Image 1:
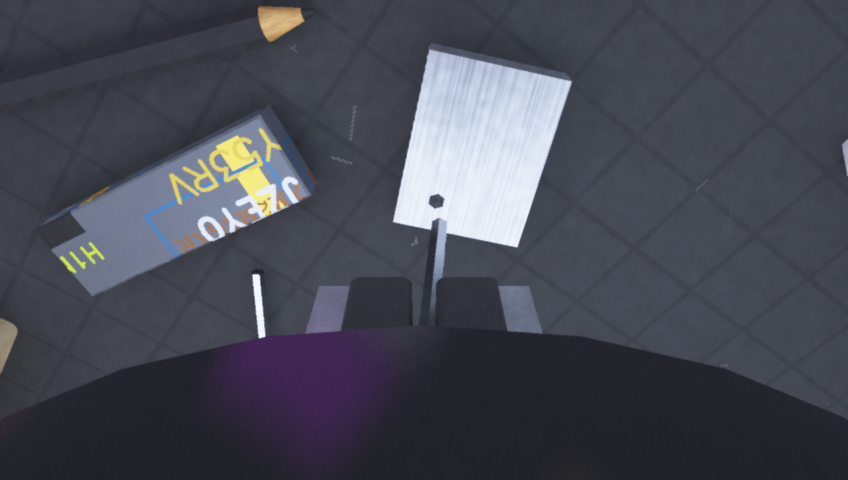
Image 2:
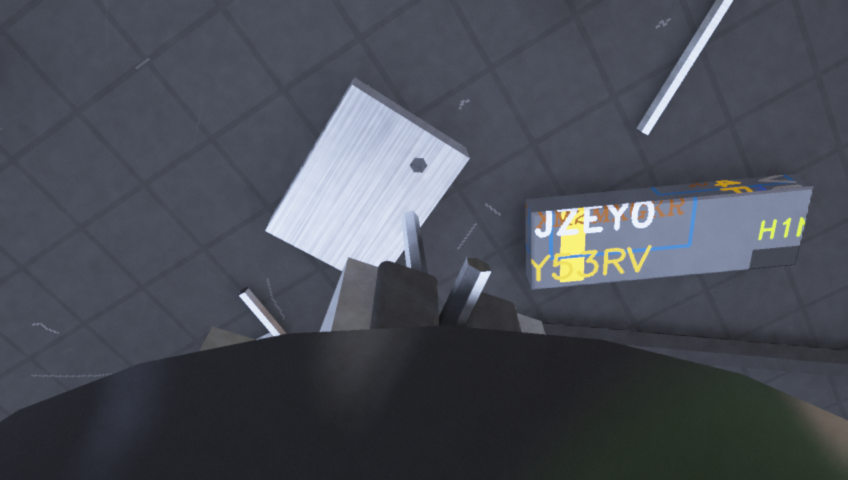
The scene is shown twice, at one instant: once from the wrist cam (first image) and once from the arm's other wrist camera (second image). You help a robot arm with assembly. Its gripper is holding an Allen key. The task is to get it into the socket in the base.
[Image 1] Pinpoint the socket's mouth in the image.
[436, 201]
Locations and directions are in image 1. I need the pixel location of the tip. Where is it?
[439, 224]
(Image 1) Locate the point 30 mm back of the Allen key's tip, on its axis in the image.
[430, 310]
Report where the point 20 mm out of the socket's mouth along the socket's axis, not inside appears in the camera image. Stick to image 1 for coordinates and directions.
[435, 241]
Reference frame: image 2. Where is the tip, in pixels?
[409, 217]
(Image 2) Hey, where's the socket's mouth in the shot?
[418, 165]
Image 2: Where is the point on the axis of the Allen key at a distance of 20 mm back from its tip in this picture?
[416, 265]
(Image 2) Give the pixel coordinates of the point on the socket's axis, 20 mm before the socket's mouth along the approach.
[421, 199]
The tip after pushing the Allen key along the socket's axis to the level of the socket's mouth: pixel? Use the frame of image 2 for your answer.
[408, 180]
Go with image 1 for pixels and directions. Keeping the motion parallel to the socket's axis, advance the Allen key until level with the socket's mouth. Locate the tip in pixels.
[440, 184]
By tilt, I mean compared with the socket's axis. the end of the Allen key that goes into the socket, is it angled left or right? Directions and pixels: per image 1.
right
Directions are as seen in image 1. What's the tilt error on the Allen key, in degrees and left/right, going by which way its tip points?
2° right
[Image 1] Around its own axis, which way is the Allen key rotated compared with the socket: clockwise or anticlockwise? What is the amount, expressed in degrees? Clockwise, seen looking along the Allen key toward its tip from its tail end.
Anticlockwise, 12 deg
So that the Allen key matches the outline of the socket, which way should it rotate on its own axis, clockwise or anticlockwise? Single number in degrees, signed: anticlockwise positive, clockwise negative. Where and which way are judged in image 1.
-12
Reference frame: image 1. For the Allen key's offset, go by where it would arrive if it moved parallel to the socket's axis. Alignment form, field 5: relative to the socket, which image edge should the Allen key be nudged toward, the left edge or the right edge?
Left edge
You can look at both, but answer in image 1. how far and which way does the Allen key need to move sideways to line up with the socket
0.8 mm left
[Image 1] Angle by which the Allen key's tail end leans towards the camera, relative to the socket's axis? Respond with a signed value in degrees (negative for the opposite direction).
-1
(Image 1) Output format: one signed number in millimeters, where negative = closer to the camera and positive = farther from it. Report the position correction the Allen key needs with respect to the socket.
4.4
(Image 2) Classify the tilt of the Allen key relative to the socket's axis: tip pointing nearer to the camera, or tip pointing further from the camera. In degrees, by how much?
0 deg
